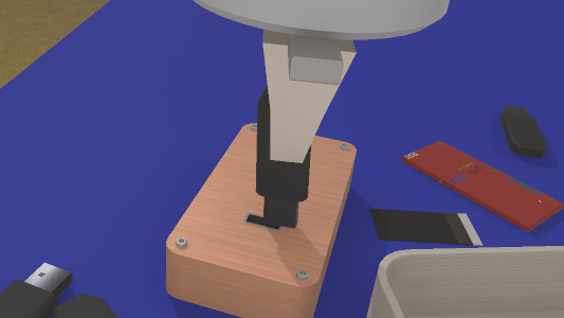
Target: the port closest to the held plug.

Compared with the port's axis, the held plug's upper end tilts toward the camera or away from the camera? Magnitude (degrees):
Away, 4 degrees

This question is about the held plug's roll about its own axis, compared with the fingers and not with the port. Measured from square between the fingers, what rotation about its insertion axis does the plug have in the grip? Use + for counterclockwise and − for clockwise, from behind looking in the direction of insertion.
-14°

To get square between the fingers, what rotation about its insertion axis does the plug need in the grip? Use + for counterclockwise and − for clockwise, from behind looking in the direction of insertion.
14°

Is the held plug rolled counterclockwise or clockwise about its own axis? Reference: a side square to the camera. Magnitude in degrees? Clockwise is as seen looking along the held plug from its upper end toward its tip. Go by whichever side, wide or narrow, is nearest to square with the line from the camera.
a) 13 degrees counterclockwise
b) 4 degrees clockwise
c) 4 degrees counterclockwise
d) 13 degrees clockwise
d

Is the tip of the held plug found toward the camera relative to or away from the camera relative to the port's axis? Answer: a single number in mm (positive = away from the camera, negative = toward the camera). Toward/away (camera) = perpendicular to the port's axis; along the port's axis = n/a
0

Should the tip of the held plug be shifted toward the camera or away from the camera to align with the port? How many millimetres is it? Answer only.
0 mm

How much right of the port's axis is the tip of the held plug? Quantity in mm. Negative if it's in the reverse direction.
6

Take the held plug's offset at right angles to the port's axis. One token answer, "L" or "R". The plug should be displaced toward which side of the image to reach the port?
L

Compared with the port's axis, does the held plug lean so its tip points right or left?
Right
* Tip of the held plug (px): [280, 222]
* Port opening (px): [263, 221]
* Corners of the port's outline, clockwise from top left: [249, 213], [282, 221], [278, 229], [245, 221]
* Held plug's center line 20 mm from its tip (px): [282, 174]
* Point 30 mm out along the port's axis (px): [271, 151]
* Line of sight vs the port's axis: 53 degrees
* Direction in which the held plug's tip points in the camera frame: [0.00, 0.90, 0.43]

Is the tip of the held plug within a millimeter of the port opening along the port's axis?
Yes
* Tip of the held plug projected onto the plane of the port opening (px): [280, 224]
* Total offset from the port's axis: 6 mm
